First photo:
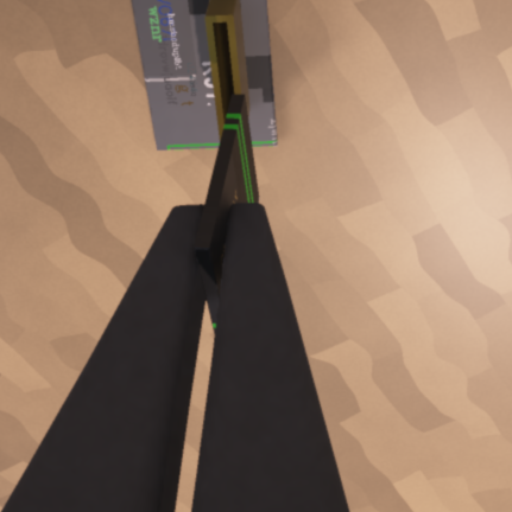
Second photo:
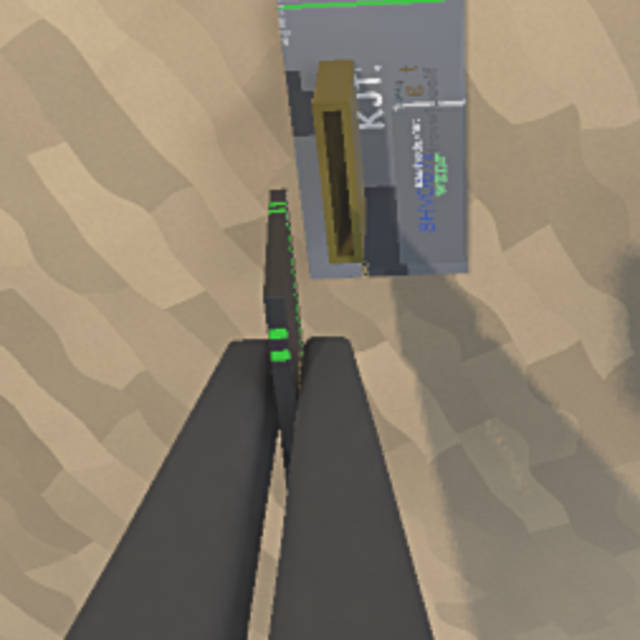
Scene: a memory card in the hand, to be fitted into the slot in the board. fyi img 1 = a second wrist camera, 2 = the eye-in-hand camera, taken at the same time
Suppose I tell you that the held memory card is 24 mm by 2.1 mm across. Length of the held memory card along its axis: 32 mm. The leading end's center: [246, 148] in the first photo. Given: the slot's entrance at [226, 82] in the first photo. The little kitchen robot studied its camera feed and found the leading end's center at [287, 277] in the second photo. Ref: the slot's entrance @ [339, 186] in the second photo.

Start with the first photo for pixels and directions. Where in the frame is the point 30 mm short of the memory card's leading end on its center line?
[216, 291]
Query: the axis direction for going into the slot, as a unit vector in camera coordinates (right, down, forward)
[0.01, -0.55, 0.84]
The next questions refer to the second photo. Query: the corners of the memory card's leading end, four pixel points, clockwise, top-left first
[269, 189], [286, 188], [304, 359], [289, 360]
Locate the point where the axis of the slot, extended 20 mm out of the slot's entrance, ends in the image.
[331, 265]
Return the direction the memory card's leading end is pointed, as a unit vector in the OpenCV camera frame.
[-0.09, -0.42, 0.90]
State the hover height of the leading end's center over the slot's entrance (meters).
0.0234 m
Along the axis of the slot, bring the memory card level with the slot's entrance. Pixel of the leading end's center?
[301, 183]
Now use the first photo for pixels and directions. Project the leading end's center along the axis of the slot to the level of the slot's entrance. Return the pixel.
[254, 84]
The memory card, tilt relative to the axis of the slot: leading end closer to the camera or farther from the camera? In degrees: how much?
Closer, 13°
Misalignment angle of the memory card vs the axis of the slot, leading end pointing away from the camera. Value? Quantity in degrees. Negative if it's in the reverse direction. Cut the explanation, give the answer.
-13
